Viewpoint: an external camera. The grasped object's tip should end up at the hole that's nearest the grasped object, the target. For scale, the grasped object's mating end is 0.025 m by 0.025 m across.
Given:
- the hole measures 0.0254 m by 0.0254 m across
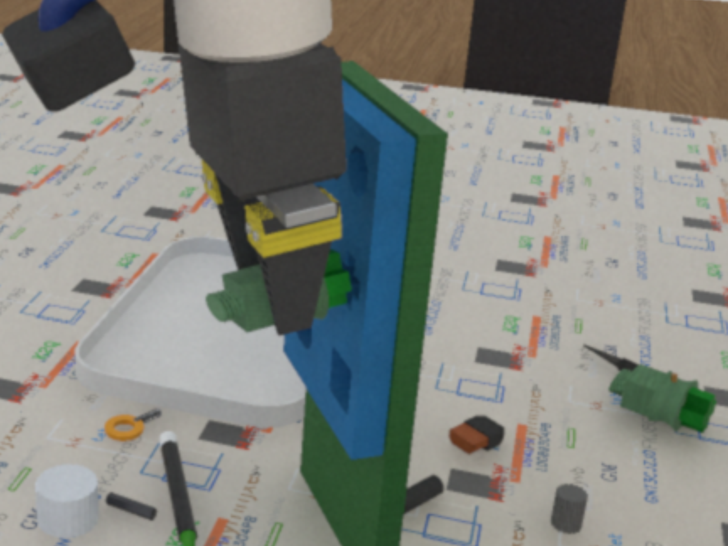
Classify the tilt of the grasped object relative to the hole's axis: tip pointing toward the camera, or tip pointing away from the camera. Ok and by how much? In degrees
0 degrees
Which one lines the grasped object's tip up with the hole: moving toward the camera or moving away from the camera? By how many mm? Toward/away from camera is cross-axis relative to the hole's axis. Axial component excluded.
Hard to tell from this view: probably between 3.0 mm away and 13.0 mm away. I'd look again from closer, or from another side.
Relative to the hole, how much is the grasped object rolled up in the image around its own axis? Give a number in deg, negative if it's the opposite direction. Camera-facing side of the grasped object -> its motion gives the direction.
14
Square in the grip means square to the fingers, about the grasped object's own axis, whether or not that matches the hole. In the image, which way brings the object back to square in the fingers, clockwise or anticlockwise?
clockwise
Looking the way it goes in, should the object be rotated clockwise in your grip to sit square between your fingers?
Yes
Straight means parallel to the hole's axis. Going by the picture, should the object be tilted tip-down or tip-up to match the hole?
tip-down
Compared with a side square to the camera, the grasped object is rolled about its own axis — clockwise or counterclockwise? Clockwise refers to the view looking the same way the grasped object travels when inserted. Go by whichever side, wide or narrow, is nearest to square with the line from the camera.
clockwise
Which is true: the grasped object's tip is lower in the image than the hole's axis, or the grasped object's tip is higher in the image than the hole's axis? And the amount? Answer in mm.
higher, 2.7 mm
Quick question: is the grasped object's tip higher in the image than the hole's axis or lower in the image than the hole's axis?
higher
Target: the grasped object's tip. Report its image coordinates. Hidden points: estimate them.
(339, 275)
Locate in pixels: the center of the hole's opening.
(348, 280)
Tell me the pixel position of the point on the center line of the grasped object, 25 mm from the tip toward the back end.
(290, 288)
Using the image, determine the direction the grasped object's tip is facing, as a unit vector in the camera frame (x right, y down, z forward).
[0.94, -0.23, 0.27]
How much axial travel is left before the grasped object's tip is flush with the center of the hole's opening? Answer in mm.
7.8 mm
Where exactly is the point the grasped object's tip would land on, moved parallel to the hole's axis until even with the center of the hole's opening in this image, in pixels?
(355, 273)
